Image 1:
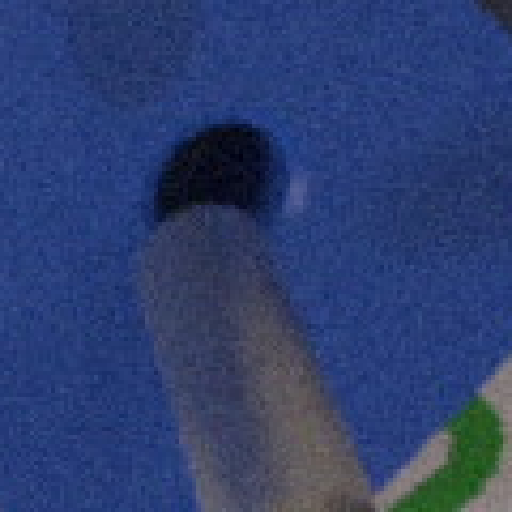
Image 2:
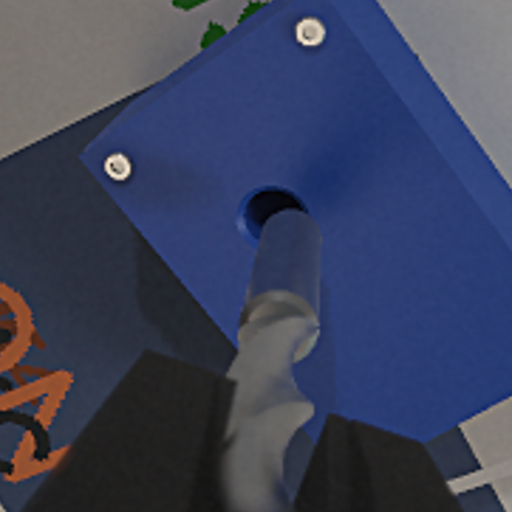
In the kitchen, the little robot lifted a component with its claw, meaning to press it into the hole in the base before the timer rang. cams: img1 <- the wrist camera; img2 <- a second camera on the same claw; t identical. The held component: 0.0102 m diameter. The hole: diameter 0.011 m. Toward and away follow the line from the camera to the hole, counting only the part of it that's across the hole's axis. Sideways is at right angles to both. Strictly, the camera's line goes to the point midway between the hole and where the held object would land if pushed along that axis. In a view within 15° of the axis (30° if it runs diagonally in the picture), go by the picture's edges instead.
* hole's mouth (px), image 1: (225, 193)
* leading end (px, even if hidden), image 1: (199, 261)
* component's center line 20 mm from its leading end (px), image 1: (239, 376)
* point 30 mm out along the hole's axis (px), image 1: (334, 277)
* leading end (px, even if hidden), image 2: (291, 237)
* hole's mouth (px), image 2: (273, 220)
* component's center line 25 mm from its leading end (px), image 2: (285, 281)
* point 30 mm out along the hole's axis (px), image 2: (239, 297)
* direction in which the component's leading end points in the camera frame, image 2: [0.00, -0.22, 0.98]
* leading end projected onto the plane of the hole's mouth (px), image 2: (301, 213)
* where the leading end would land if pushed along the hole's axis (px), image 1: (167, 232)

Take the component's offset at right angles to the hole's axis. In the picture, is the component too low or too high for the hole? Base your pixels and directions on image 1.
It's too low in the picture.

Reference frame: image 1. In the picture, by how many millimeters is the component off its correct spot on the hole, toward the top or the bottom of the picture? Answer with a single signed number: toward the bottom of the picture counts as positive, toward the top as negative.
+3 mm

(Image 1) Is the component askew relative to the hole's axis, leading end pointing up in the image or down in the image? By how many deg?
11° up

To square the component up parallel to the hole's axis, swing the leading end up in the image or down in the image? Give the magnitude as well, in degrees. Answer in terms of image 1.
11° down

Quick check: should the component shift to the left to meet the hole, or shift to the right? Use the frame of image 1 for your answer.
It should shift to the right.

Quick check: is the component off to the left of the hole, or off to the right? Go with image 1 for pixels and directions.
It's off to the left.

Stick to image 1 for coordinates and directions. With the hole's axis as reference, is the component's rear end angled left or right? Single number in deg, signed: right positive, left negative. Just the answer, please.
-3

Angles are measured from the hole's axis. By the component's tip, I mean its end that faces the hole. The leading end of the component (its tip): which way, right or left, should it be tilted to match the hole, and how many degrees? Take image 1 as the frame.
Left, 3°

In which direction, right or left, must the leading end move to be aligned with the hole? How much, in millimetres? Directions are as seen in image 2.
4 mm left

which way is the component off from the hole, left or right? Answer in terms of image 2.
right
